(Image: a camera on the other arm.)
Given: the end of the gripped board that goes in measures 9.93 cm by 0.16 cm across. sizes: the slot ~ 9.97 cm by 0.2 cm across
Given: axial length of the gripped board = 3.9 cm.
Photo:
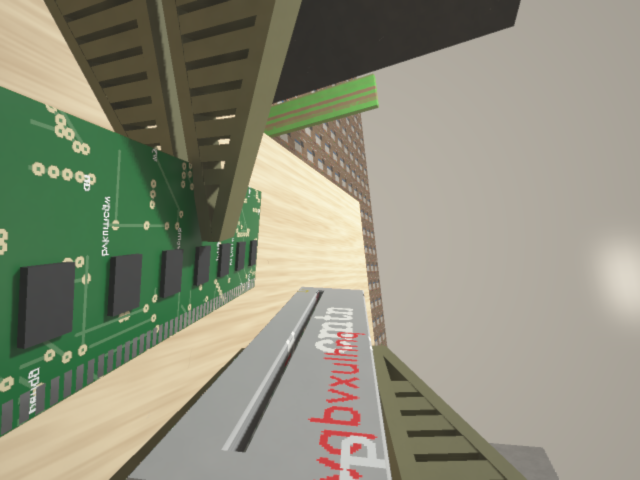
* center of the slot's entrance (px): (301, 325)
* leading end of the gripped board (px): (193, 321)
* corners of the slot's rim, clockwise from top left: (317, 291), (322, 291), (249, 437), (233, 435)
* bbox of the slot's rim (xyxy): [233, 291, 322, 437]
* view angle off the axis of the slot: 73°
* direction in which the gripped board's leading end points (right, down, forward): [-0.08, 1.00, 0.04]
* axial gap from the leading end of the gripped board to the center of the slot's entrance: 0.0014 m
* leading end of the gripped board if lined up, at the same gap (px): (302, 319)
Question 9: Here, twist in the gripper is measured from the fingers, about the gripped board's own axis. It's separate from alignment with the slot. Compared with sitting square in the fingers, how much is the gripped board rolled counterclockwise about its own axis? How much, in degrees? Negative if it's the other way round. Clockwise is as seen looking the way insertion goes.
+16
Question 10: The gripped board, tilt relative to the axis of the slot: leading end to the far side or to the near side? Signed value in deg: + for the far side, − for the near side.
+1
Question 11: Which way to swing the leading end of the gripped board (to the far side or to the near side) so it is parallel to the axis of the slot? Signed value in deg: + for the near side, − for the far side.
+1
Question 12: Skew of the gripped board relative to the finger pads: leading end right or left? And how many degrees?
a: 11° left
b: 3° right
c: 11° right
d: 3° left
d
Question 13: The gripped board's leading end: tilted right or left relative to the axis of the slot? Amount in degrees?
left, 3°
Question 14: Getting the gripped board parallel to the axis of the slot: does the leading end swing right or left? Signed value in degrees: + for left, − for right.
-3
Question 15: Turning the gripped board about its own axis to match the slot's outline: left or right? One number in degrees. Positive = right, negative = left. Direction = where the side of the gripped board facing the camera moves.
0
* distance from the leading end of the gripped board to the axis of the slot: 0.0280 m
